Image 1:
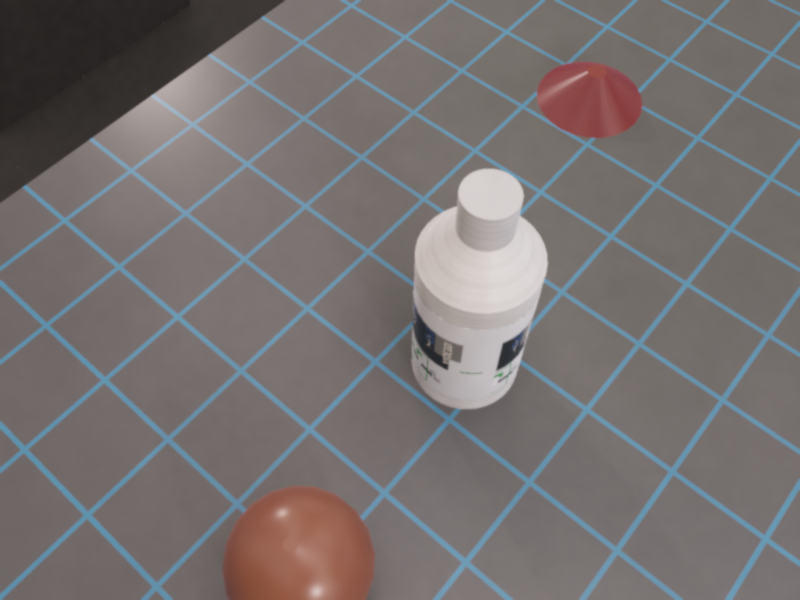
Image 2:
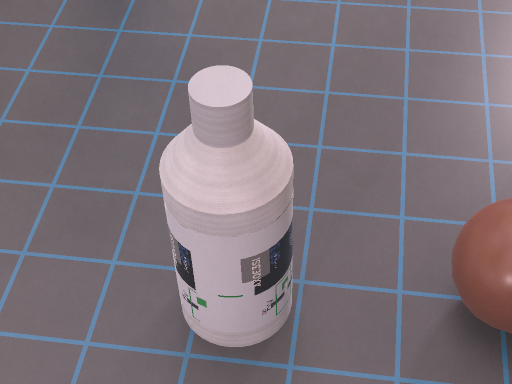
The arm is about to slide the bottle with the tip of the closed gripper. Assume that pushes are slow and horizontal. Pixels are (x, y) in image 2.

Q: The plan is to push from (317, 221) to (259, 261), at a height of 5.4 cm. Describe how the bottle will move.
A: It slides along, and stays upright.
